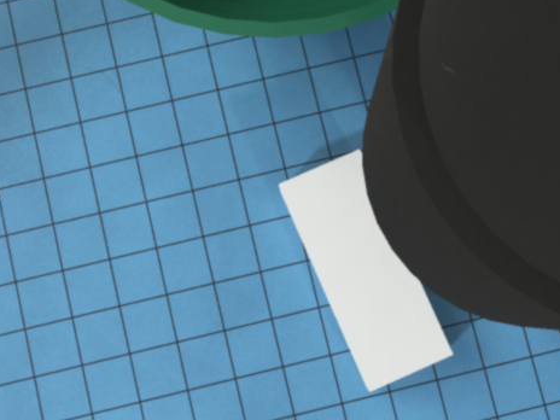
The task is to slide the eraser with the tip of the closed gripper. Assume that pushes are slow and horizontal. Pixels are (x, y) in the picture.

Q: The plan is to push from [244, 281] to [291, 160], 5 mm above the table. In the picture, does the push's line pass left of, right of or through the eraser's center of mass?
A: Left of it

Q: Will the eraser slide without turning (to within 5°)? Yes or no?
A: No
